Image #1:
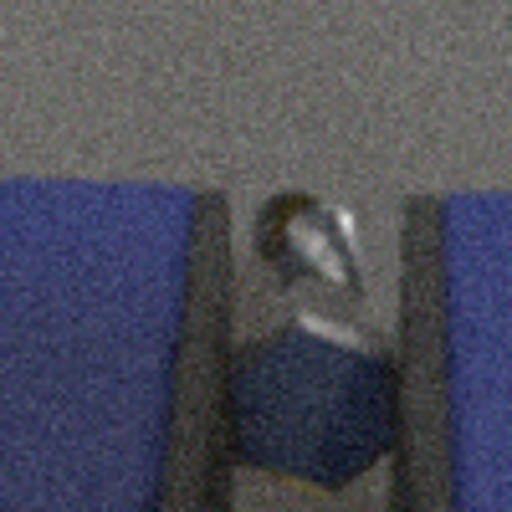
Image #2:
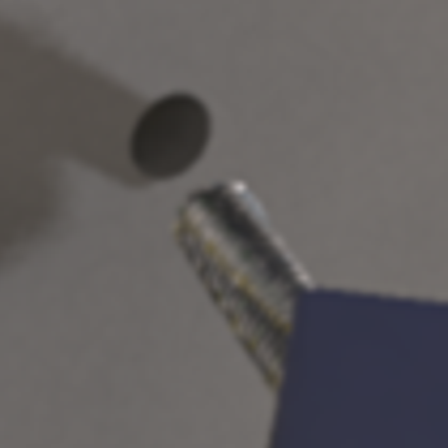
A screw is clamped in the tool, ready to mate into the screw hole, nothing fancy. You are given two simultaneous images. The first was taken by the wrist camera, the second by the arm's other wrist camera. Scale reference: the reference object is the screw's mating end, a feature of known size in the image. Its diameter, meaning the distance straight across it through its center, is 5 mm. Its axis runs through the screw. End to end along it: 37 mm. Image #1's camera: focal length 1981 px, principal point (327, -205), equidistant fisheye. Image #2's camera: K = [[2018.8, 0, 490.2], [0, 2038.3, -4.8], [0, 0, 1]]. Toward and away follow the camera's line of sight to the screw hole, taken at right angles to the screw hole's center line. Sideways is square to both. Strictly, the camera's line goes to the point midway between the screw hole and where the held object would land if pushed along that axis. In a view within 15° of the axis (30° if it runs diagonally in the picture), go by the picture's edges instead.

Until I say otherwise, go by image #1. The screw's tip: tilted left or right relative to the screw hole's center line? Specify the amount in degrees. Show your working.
Tip at (322, 241)
30 mm back along its center line: (315, 367)
If it were straight, that would be at (227, 263)
The difference has a component of 85.5 px right
At about 20.36 px/mm, that's 85.5 / 20.36 = 4.2 mm
Its tail end leans asin(4.2 / 30) = 8° that way, so its tip points left
So: left, 8°
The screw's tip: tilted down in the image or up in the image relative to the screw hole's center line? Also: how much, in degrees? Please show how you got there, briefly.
Tip at (322, 241)
30 mm back along its center line: (315, 367)
If it were straight, that would be at (227, 263)
The difference has a component of 104.0 px down in the image
At about 20.39 px/mm, that's 104.0 / 20.39 = 5.1 mm
Its tail end leans asin(5.1 / 30) = 10° that way, so its tip points up in the image
So: up, 10°
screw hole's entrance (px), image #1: (292, 232)
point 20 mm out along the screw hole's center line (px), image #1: (232, 242)
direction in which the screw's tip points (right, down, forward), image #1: [0.01, 0.02, 1.00]
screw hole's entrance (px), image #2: (171, 136)
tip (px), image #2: (211, 215)
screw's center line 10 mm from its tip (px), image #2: (280, 320)
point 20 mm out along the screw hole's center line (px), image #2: (369, 279)
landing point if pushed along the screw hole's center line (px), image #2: (166, 181)
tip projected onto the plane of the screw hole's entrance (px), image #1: (333, 239)
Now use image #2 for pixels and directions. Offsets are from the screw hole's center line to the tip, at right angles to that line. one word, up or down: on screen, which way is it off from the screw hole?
down
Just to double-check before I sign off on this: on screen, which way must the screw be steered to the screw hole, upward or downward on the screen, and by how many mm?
Upward, 2.2 mm
